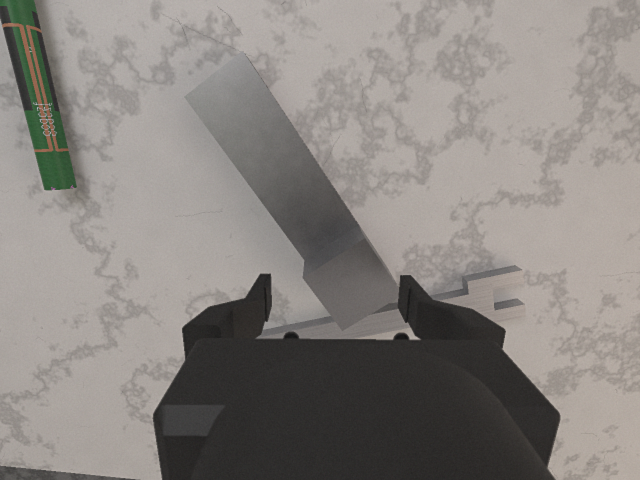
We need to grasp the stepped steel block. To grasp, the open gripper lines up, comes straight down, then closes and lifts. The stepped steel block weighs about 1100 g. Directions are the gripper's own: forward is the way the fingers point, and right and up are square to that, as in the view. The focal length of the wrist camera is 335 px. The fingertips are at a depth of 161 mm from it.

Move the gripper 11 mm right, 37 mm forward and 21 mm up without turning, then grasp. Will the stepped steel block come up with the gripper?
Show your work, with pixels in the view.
Open fingertips: (297, 229) and (405, 230)
Their height above the table: 28 mm
Way in: clear.
The fingers overlap it by 16 mm from their tips.
They meet a corner or a slope.
That's too steep for friction to hold.
Answer: No.
